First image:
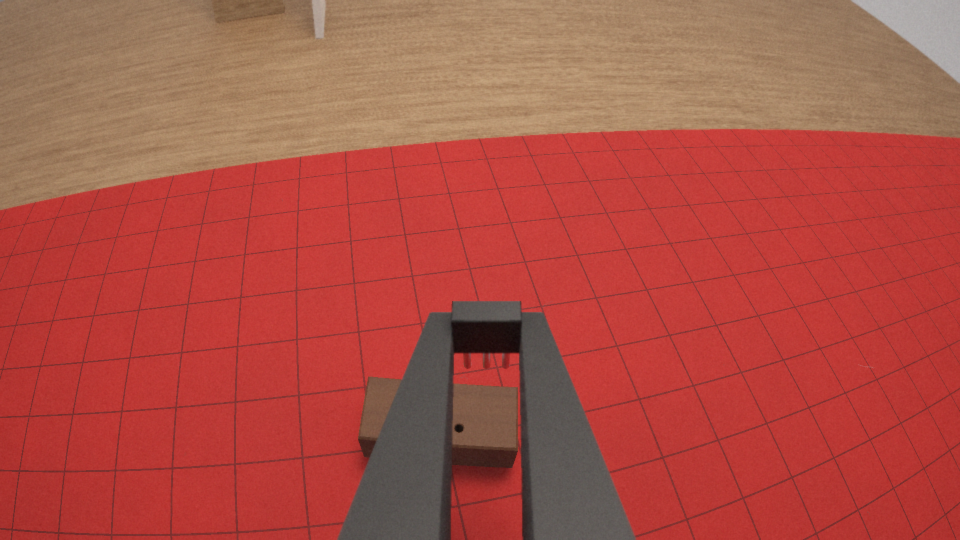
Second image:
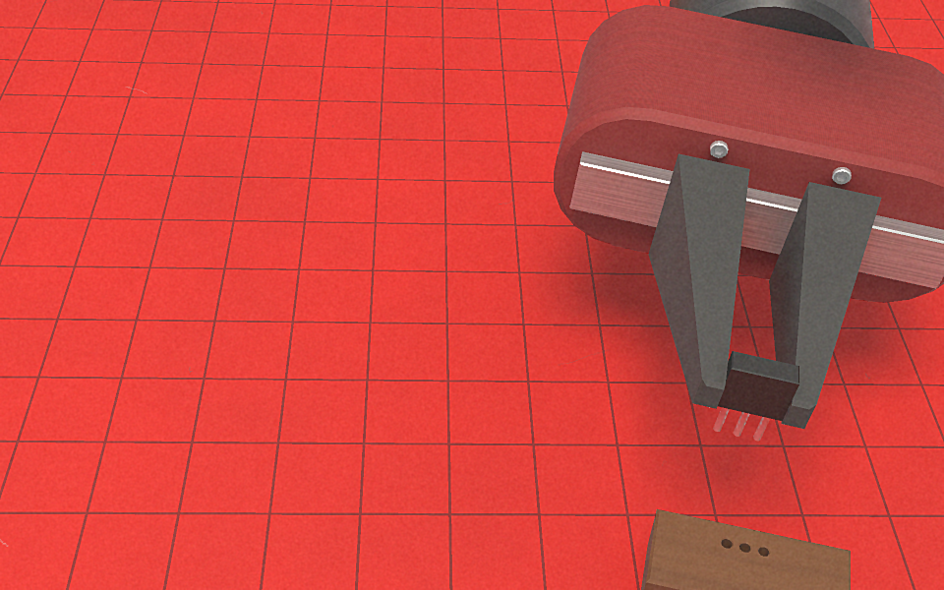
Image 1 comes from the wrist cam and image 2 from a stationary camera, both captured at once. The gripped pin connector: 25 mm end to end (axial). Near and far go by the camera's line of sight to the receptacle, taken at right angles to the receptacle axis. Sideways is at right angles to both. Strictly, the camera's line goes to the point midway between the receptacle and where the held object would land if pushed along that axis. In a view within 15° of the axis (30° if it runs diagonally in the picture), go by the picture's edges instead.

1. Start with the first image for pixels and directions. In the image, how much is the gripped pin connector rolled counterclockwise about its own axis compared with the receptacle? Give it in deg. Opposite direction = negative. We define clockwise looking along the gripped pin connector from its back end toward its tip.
1.7
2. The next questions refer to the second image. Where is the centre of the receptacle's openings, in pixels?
[745, 546]
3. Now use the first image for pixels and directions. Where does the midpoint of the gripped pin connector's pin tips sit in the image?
[486, 365]
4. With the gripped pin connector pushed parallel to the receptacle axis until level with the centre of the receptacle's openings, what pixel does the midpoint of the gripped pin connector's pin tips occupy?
[477, 431]
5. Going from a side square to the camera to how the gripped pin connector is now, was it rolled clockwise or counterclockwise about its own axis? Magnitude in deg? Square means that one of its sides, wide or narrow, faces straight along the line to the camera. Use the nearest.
0.0 degrees
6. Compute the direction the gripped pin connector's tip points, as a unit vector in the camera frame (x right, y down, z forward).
[0.00, 0.66, 0.75]
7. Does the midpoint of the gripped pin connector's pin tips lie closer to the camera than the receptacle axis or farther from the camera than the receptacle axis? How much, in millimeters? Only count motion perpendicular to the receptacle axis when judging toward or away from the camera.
closer, 0.8 mm
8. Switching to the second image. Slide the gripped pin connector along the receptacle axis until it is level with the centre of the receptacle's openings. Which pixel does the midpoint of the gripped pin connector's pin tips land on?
[705, 535]
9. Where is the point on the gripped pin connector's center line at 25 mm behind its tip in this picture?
[765, 366]
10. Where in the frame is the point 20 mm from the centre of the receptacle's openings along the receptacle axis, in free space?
[760, 503]
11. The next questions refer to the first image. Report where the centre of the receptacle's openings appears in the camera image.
[444, 427]
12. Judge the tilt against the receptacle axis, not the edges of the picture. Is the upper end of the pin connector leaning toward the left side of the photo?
Yes
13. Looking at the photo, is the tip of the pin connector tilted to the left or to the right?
To the right.
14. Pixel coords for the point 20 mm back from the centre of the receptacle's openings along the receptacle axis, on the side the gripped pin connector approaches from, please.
[444, 400]
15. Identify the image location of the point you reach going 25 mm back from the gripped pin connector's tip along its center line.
[486, 310]
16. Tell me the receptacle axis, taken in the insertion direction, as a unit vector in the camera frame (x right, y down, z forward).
[-0.07, 0.66, 0.75]
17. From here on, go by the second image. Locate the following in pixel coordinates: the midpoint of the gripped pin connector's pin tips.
[737, 433]
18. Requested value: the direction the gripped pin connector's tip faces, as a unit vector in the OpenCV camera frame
[-0.11, 0.71, 0.69]
